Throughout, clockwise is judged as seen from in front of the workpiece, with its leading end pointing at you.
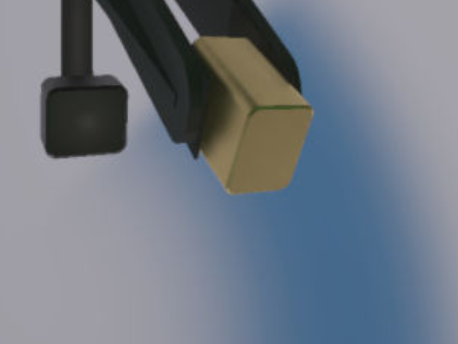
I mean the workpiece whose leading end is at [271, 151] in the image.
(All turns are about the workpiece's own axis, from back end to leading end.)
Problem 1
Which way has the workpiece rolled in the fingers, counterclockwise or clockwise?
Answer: Clockwise
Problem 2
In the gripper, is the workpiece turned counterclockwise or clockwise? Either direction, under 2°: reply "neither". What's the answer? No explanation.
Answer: Clockwise
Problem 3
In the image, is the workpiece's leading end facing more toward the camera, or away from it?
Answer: Toward
